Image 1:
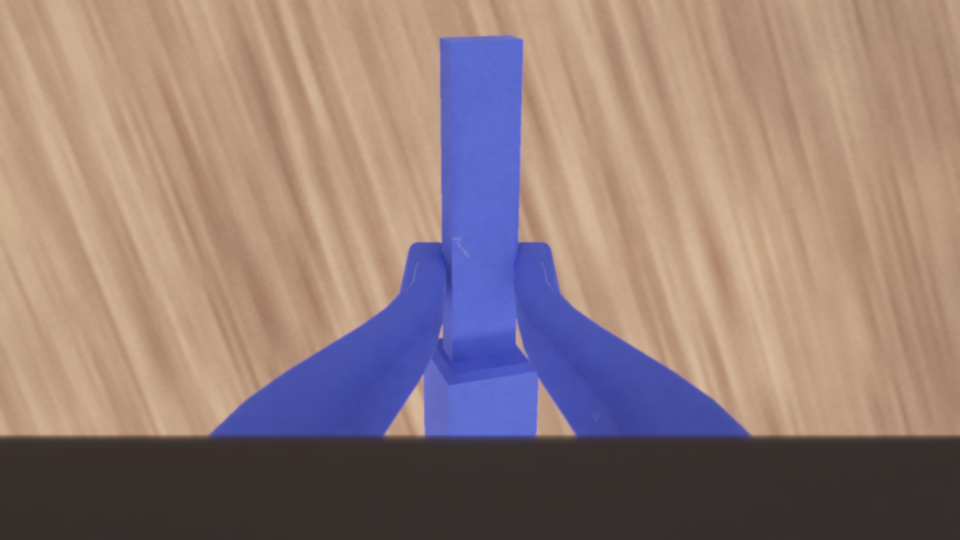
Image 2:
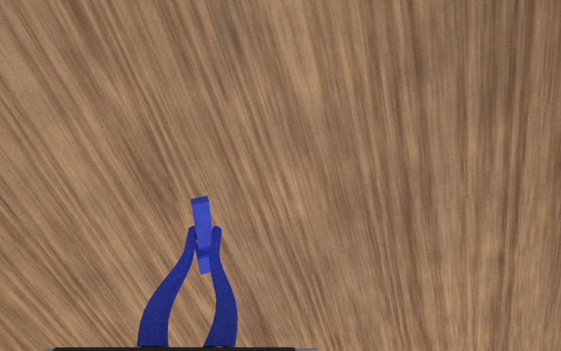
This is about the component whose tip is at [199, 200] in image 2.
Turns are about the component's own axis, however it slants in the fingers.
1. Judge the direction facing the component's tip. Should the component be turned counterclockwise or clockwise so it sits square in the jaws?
clockwise
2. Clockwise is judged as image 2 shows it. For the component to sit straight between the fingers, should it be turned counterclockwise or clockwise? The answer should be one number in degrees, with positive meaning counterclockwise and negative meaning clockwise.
-19.0
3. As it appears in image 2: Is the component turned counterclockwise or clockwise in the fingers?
counterclockwise
